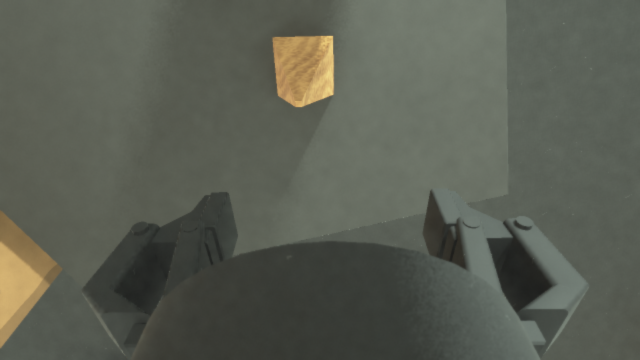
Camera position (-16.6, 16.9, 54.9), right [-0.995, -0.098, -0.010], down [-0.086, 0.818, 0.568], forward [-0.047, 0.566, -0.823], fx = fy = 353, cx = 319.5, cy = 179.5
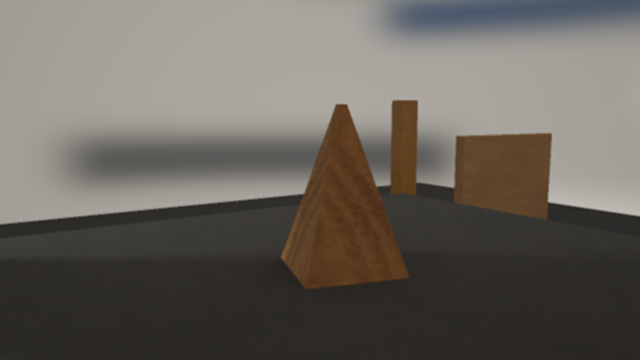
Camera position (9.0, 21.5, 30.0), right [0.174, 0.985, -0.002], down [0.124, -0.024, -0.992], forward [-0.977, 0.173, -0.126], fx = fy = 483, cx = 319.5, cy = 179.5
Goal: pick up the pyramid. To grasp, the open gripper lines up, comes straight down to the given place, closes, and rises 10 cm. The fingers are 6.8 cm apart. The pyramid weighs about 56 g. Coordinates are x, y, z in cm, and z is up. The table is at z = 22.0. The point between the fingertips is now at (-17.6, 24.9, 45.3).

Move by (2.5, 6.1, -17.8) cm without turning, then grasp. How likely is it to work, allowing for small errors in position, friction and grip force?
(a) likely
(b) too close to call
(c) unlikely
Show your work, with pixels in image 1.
Open fingertips: (251, 133) and (330, 131)
Their height above the table: 5.5 cm
Way in: clear.
Between the pads: nothing. They close 1.9 cm to the side of it.
Answer: c
